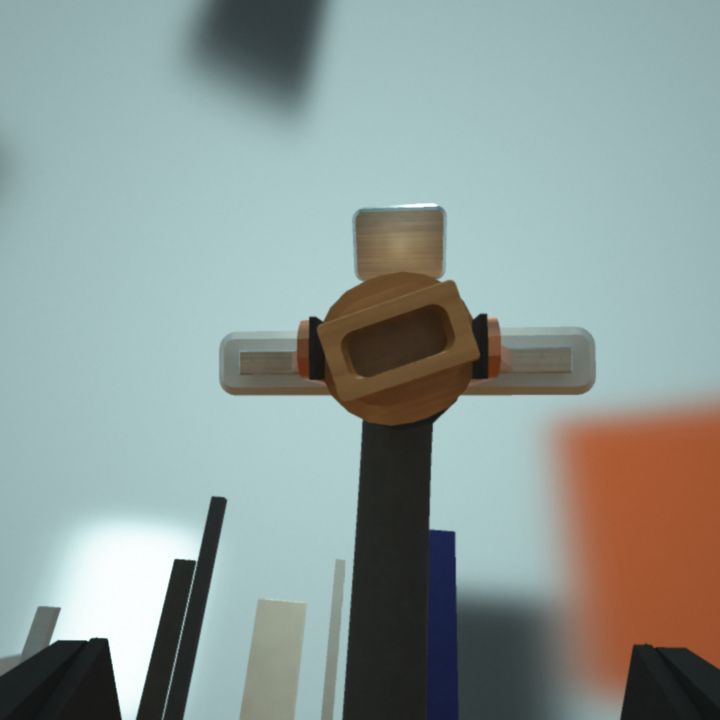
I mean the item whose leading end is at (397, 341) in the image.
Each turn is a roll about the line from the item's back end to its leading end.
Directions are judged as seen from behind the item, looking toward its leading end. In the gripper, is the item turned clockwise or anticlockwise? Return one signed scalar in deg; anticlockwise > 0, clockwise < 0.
-18.2
